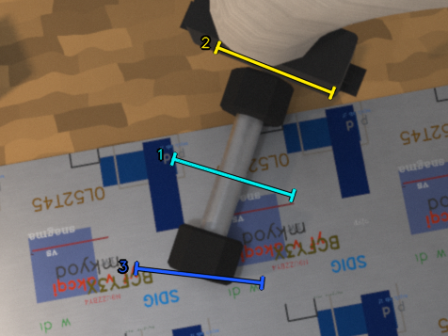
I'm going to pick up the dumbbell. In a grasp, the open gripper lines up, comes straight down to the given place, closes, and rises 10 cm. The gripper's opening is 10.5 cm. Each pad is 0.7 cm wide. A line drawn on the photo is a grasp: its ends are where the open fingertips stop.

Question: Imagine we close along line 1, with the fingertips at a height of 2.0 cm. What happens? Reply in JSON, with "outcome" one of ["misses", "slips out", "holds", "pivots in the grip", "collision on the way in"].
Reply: {"outcome": "holds"}
